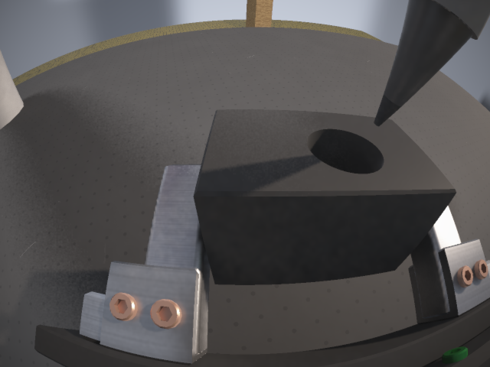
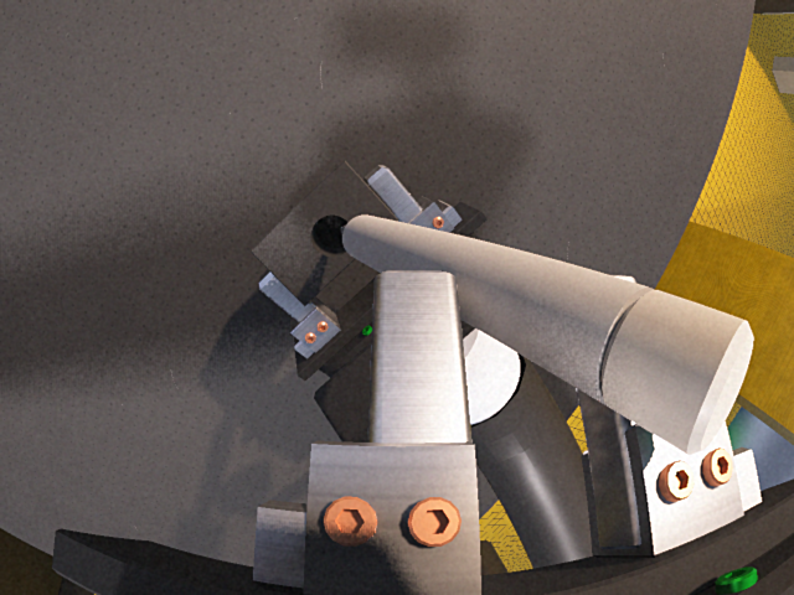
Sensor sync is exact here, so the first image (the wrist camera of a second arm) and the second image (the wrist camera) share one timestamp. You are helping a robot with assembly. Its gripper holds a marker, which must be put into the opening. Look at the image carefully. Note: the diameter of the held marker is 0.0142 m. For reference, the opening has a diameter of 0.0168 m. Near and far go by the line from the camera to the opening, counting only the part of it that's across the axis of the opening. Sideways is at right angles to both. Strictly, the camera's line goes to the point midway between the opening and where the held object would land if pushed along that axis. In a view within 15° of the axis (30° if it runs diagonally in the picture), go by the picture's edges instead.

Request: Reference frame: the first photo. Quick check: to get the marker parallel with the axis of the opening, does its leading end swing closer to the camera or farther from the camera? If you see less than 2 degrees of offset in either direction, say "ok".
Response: Closer
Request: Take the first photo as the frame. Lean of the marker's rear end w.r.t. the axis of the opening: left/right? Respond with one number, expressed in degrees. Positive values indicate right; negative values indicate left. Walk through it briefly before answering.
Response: Leading end at (376, 124)
20 mm back along its center line: (428, 39)
If it were straight, that would be at (398, 25)
The difference has a component of 31.5 px right
At about 5.72 px/mm, that's 31.5 / 5.72 = 5.5 mm
Its rear end leans asin(5.5 / 20) = 16° that way, so its leading end points left
Final answer: 16
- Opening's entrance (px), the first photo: (346, 148)
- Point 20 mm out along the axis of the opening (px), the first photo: (368, 51)
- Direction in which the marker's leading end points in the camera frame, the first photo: [-0.20, 0.59, 0.78]
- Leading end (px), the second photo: (342, 229)
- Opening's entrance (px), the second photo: (332, 236)
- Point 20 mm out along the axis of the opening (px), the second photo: (329, 242)
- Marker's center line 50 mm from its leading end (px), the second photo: (395, 249)
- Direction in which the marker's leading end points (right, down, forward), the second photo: [-0.41, -0.27, 0.87]
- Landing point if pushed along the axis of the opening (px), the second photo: (342, 227)
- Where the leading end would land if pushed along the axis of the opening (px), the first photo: (368, 150)
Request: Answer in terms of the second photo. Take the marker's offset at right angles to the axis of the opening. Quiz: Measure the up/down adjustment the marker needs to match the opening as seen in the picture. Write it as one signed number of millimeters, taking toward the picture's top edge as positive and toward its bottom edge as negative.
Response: -3.3 mm
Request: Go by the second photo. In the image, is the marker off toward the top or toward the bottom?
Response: Top
